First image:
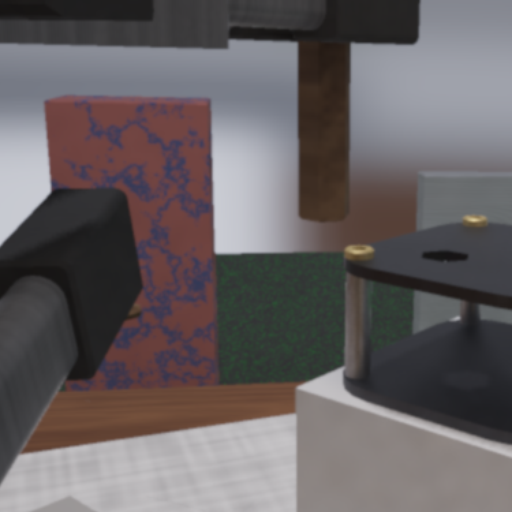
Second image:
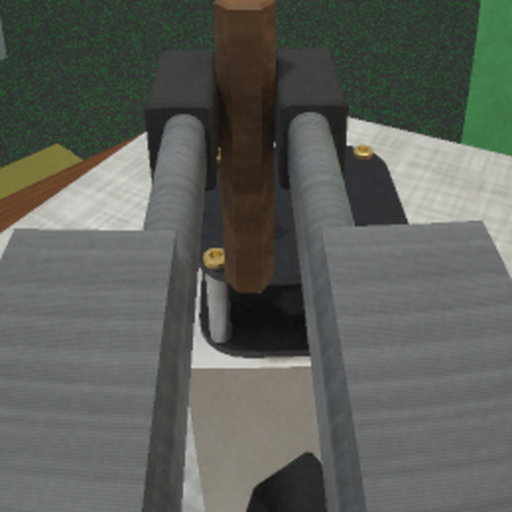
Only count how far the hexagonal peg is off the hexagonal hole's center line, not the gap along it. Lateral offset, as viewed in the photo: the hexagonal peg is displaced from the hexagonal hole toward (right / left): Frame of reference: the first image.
Left
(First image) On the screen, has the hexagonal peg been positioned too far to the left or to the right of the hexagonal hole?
It has been positioned too far to the left.
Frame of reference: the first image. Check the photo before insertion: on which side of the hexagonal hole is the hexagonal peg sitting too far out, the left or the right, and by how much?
The left, 21.7 mm
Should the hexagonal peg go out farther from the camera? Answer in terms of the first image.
Yes
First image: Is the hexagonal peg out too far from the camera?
No
